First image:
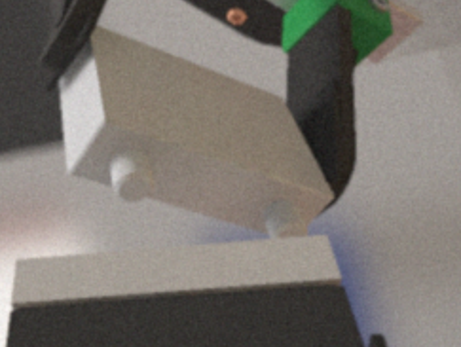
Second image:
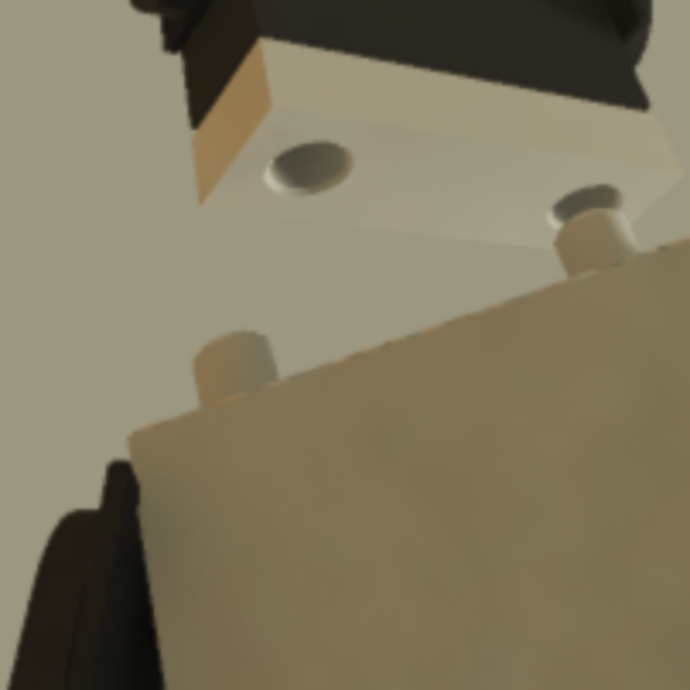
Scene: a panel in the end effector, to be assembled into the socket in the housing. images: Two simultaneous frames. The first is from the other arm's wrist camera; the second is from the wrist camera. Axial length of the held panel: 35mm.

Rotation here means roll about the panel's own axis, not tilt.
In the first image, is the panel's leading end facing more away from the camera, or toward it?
Toward

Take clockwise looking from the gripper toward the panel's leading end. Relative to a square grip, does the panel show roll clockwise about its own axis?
Yes

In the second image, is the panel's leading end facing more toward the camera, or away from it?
Away
